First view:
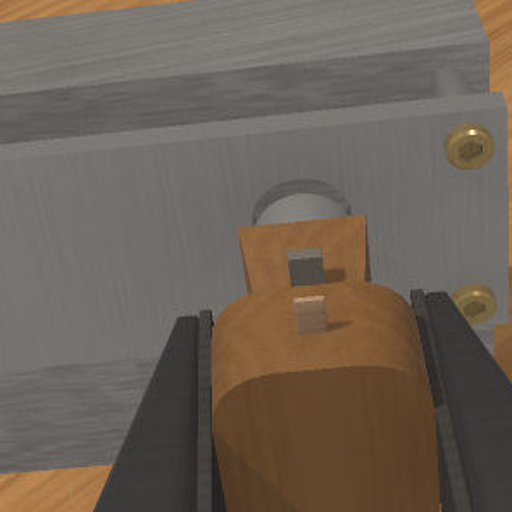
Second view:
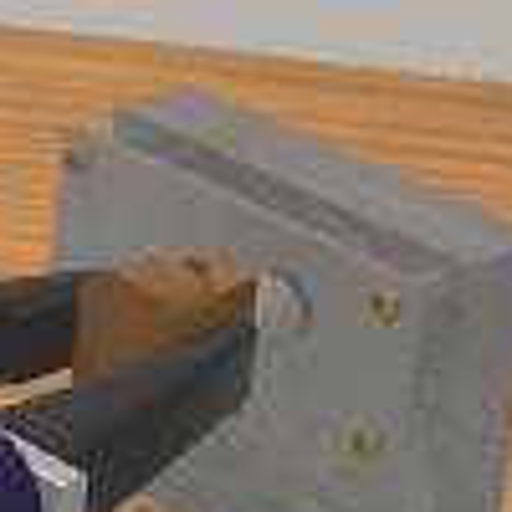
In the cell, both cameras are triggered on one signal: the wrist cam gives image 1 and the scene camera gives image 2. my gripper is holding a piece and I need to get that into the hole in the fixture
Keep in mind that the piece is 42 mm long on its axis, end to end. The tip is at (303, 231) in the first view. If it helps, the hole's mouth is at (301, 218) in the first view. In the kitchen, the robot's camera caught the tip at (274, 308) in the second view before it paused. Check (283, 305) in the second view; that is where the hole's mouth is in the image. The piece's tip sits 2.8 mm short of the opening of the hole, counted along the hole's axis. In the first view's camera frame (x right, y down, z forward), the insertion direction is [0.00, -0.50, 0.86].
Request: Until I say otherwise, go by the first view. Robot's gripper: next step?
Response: It's lined up and straight, so slide it straight in.
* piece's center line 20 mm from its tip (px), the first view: (314, 333)
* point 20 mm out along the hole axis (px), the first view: (312, 318)
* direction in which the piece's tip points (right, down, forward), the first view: [0.00, -0.50, 0.87]
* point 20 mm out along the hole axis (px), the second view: (213, 330)
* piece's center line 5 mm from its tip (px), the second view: (256, 314)
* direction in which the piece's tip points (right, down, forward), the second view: [0.80, -0.22, 0.56]
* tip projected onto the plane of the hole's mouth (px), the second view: (284, 305)
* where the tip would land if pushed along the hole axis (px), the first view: (302, 218)

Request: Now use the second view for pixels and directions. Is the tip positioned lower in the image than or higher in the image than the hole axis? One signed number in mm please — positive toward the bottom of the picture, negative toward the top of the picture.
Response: 0.0
